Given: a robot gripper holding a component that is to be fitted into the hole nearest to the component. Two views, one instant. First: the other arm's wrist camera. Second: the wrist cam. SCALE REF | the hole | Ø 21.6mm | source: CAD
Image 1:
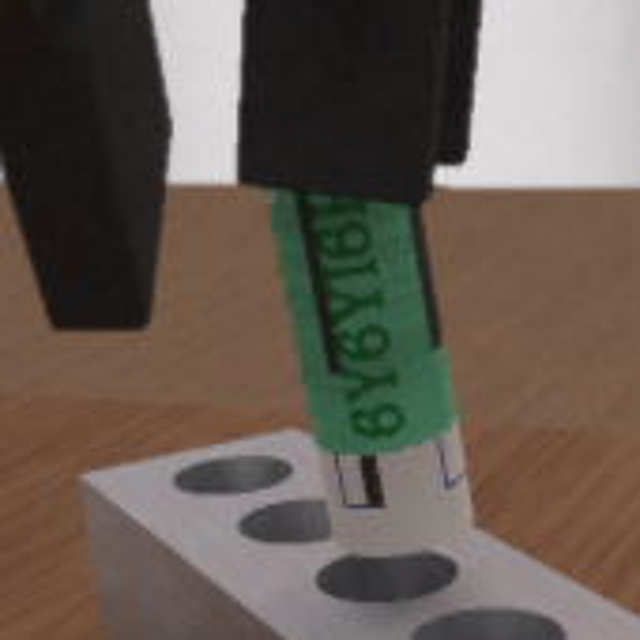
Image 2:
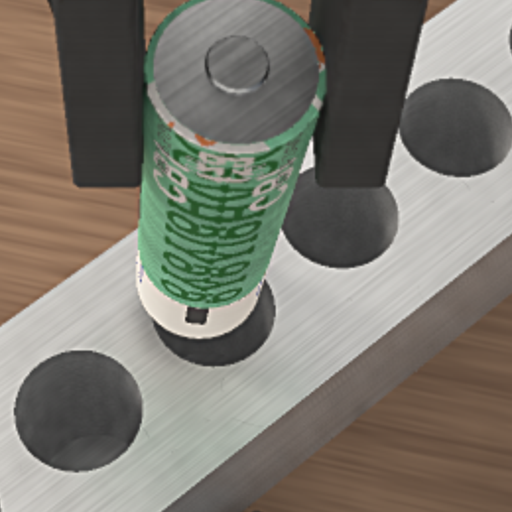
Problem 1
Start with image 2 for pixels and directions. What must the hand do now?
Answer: Tilt the component's tail end 3 degrees to the left and 5 degrees further from the camera, pivoting on its tip. Shift the component 2.8 mm to the right and 2.5 mm nearer to the camera. Then push it straight in.
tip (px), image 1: [404, 529]
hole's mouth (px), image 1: [386, 574]
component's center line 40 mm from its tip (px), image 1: [356, 269]
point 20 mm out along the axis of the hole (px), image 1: [376, 447]
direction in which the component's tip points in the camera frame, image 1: [0.16, 0.91, 0.38]
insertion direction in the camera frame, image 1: [0.06, 0.93, 0.35]
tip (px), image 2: [198, 279]
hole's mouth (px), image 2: [213, 308]
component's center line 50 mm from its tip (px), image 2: [222, 147]
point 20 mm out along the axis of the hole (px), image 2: [217, 257]
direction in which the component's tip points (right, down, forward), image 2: [-0.04, 0.30, 0.95]
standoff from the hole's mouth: 6.1 mm
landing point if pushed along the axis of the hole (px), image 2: [197, 295]
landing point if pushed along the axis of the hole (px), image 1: [407, 567]
